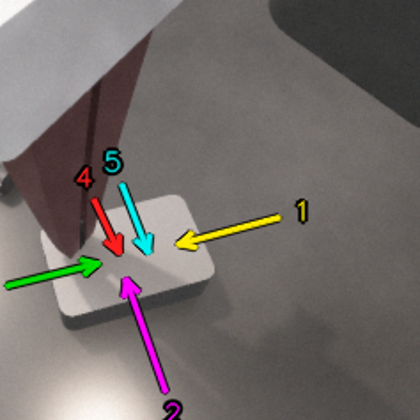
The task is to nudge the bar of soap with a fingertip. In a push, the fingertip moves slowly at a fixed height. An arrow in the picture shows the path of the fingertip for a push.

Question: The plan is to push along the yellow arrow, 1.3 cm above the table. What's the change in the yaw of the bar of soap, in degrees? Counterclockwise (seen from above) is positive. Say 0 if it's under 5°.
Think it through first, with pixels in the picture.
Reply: The push goes from [278, 217] to [179, 244].
In the picture, it goes mostly left.
The center of mass is at [124, 260].
The push's line passes through the center of mass.
Pushing left, through the center of mass, slides it with almost no turn.
Answer: 0
